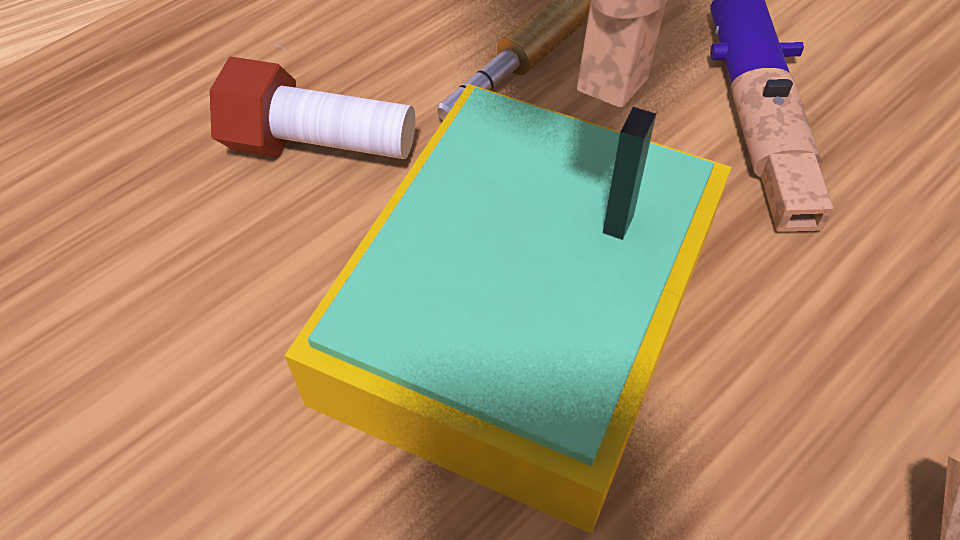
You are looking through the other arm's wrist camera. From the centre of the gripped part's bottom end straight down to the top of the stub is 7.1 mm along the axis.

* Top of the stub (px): [638, 122]
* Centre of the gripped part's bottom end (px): [612, 84]
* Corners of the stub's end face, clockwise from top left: [633, 106], [656, 113], [644, 139], [620, 131]
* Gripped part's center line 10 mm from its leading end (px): [622, 35]
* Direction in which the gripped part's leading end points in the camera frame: [-0.05, 0.68, 0.73]
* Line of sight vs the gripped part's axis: 56°
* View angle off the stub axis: 45°
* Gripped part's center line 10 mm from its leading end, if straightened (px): [619, 40]

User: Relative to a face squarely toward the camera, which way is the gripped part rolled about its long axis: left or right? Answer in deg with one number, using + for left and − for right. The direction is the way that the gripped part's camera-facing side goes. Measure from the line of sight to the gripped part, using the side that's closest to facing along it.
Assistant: 20

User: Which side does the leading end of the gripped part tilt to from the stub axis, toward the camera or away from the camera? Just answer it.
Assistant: Toward

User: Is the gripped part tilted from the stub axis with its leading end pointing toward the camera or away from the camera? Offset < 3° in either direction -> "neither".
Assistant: Toward

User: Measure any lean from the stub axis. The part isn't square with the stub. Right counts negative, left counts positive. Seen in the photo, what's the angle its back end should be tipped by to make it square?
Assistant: 2°

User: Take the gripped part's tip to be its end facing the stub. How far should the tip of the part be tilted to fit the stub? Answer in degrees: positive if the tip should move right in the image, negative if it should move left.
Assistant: +2°

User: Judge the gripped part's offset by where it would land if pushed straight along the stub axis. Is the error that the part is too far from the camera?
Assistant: Yes

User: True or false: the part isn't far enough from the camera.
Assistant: False

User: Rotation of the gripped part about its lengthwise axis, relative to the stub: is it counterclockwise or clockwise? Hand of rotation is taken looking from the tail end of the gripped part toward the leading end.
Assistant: Clockwise

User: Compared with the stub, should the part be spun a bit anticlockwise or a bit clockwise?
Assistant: anticlockwise

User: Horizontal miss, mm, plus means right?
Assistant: -5.8 mm

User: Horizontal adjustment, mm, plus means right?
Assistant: 5.8 mm
